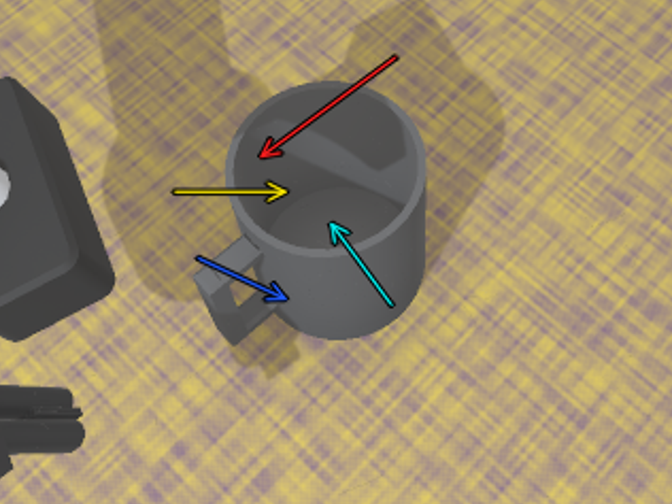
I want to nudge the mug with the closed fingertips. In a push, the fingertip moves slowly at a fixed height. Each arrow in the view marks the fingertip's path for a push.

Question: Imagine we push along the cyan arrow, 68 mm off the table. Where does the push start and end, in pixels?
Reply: From (391, 304) to (331, 224)

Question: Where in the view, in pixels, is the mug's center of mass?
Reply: (325, 231)

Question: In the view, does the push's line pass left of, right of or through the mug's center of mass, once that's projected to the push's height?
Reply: Through it

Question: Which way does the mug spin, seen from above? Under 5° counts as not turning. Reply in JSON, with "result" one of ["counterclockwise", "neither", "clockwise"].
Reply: {"result": "neither"}
